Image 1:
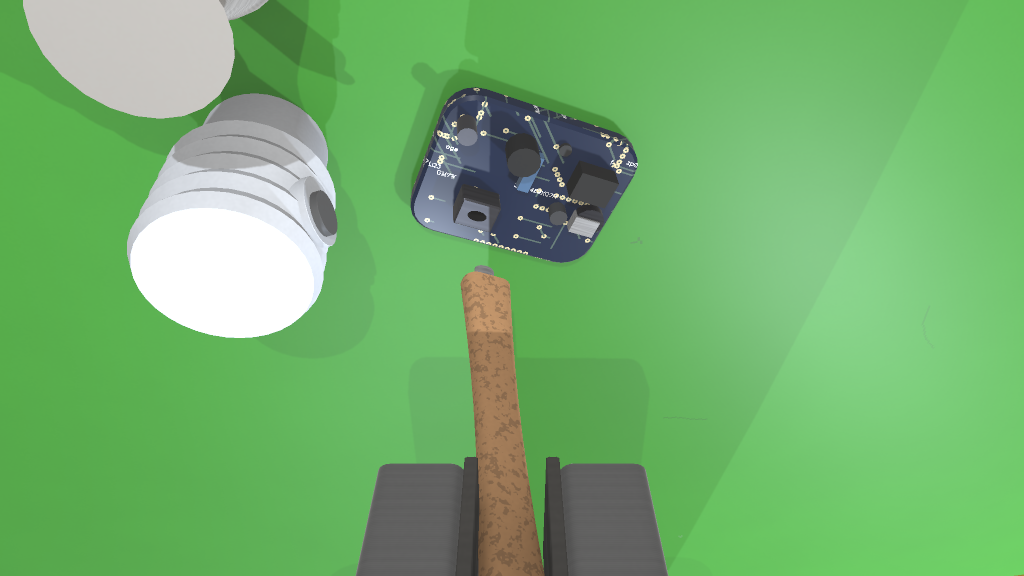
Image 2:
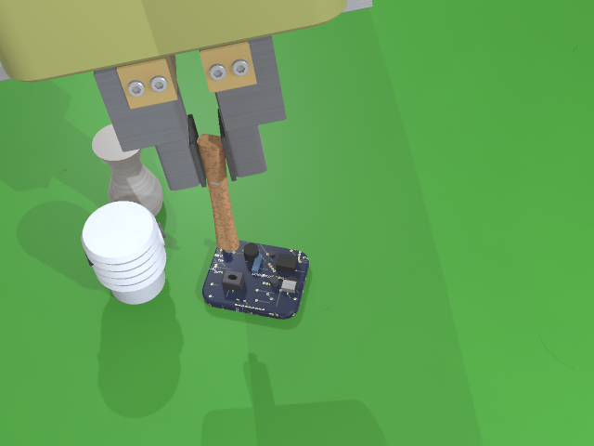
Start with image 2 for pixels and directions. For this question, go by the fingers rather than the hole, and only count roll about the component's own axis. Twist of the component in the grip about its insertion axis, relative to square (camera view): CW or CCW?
CW

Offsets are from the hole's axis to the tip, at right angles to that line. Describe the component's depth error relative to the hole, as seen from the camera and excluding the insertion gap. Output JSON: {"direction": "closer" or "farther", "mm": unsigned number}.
{"direction": "farther", "mm": 1}

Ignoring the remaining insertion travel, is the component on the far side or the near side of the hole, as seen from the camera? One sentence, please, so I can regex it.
It is on the far side.

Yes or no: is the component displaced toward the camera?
No

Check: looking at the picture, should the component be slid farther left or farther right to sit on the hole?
Farther left

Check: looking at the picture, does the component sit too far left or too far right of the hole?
Too far right

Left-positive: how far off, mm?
-1 mm
